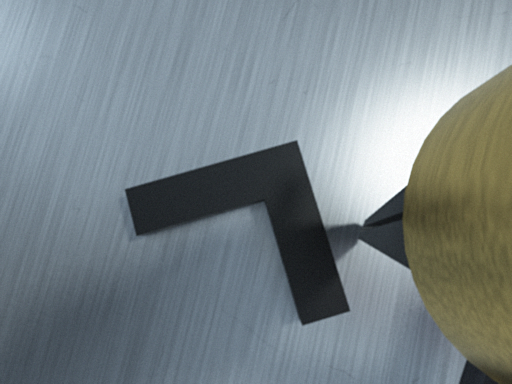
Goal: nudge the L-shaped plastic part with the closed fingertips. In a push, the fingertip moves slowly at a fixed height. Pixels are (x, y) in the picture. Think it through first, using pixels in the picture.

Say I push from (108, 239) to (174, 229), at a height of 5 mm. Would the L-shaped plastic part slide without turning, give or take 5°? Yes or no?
Center of mass: (254, 215)
Looking along the push, its line passes 1 mm right of the center of mass.
That leaves almost no lever to turn it.
Answer: Yes
